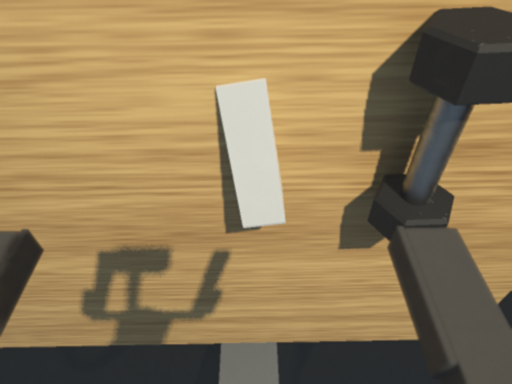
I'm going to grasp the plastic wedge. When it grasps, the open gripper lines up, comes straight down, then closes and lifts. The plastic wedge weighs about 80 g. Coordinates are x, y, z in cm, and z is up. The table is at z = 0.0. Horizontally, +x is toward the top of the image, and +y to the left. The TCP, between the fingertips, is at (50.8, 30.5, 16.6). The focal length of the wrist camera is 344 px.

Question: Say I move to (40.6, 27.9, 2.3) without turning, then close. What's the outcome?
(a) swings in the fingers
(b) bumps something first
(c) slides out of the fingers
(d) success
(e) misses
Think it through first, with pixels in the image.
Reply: Open fingertips: (210, 169) and (334, 168)
Their height above the table: 2.3 cm
Way in: clear.
The fingers overlap it by 0.7 cm from their tips.
Width at the pads: 3.5 cm
Once gripped, the pads press on it head-on.
Weight: about 80 g
Center of mass: (256, 168), 0.7 cm horizontally from the middle of where it's gripped
The pads can hold that.
Answer: d

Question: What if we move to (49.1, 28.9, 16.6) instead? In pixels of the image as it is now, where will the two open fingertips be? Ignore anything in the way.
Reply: (112, 271) and (426, 268)
